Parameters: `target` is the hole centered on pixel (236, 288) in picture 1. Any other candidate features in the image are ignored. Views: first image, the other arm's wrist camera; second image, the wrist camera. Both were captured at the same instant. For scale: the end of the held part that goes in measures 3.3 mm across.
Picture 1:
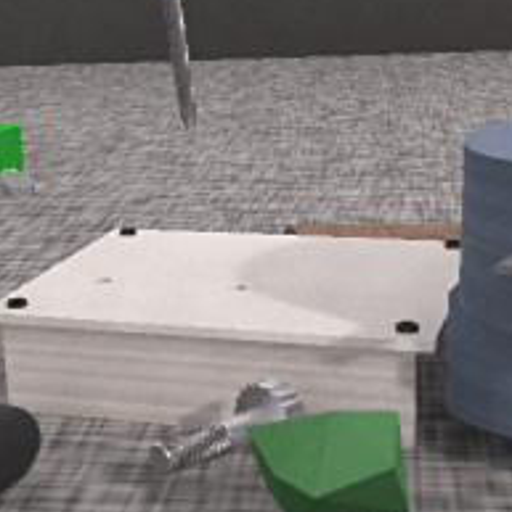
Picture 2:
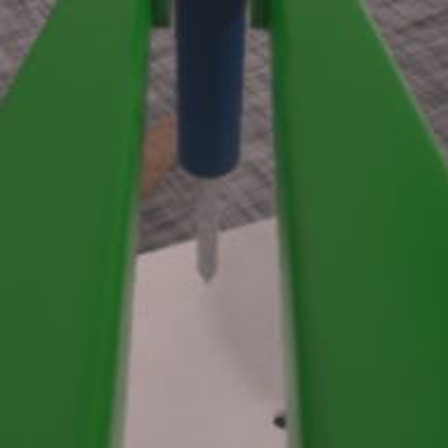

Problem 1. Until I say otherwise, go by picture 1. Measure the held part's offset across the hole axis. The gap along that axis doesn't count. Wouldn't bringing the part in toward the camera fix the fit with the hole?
Yes
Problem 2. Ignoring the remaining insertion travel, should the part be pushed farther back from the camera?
No.
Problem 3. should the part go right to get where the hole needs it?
yes
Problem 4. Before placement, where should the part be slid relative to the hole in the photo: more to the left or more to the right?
It should be slid more to the right.
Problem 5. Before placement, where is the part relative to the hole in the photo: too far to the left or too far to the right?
It's too far to the left.
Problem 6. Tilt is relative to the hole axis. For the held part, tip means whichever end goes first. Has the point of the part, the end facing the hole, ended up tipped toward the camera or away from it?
Away from it
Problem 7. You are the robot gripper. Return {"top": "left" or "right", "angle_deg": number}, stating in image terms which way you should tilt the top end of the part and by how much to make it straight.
{"top": "right", "angle_deg": 6}
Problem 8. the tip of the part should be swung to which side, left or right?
left
